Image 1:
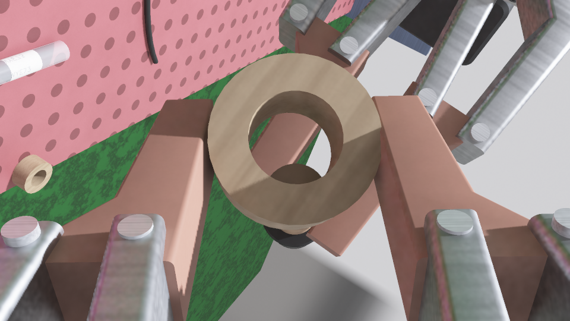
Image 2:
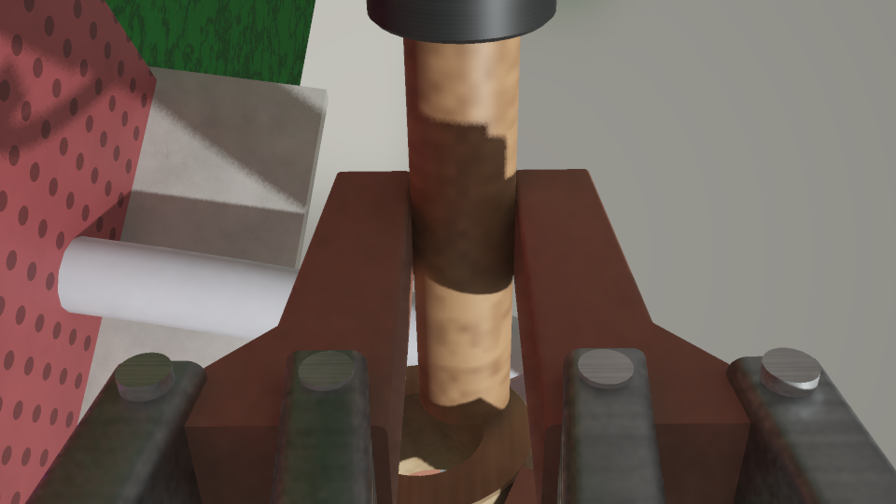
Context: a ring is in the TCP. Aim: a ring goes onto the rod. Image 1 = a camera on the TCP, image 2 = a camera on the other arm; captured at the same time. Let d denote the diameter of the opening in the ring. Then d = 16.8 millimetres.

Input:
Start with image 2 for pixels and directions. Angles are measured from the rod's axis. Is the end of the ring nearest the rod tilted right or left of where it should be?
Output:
left
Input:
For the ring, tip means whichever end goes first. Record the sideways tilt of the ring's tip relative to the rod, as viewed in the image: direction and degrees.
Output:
Left, 3°
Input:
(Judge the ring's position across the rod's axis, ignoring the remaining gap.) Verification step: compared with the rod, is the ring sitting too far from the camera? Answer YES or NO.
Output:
NO
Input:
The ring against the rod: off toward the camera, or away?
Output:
toward the camera
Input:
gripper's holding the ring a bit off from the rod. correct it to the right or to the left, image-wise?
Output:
to the right
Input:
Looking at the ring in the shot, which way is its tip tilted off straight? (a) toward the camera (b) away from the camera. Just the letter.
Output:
b
